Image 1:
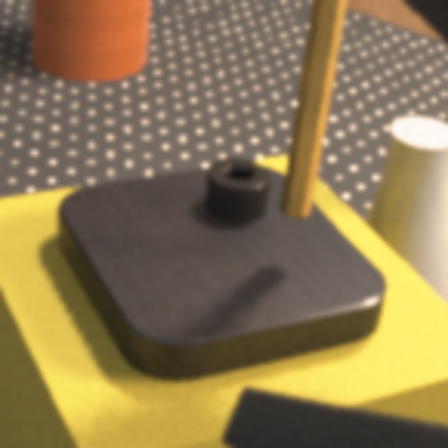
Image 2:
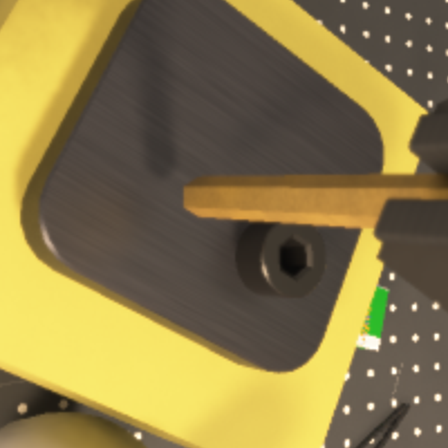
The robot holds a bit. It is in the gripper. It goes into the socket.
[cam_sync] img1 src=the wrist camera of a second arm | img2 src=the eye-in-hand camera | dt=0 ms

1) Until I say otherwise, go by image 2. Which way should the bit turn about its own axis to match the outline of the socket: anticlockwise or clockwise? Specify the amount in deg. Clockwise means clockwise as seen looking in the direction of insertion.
0 degrees

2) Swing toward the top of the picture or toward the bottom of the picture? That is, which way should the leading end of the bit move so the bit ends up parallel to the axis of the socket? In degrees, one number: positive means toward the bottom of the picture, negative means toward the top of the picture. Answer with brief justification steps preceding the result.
Leading end at (197, 196)
30 mm back along its center line: (295, 199)
If it were straight, that would be at (296, 183)
The difference has a component of 16.1 px toward the bottom of the picture
At about 6.56 px/mm, that's 16.1 / 6.56 = 2.5 mm
Its back end leans asin(2.5 / 30) = 5° that way, so its leading end points toward the top of the picture
Answer: 5

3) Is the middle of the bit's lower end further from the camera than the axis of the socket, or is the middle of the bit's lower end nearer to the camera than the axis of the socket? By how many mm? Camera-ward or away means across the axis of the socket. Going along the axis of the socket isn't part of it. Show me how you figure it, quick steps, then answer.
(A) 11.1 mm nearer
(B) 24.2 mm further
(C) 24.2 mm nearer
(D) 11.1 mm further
Image 2: leading end at (197, 196), socket at (295, 257)
Image 1: leading end at (294, 213), socket at (238, 172)
Let g be the gap along the axis, d the offset away from image 2's camera, and s the offset downward in image 2
s ≈ -12.8 mm
In image 2 it looks -17.9 mm out along the axis: 0.6 g + 0.8 d + 0.05 s = -17.9
In image 1 it looks -8.2 mm out along the axis: 0.88 g + 0.25 d + 0.41 s = -8.2
Solving: g = 3.5 mm, d = -24.2 mm
Answer: C
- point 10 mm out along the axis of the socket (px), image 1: (242, 137)
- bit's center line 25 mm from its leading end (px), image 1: (311, 114)
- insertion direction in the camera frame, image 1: [-0.04, 0.88, 0.47]
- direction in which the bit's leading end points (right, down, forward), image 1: [-0.10, 0.91, 0.41]
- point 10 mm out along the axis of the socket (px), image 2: (327, 256)
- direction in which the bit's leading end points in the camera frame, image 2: [-0.57, 0.03, 0.82]
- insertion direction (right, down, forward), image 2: [-0.57, 0.11, 0.81]
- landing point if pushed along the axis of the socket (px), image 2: (188, 197)
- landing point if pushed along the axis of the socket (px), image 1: (292, 225)

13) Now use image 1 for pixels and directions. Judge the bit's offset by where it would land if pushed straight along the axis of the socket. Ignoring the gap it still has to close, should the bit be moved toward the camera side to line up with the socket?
No

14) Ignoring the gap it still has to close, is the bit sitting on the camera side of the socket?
Yes
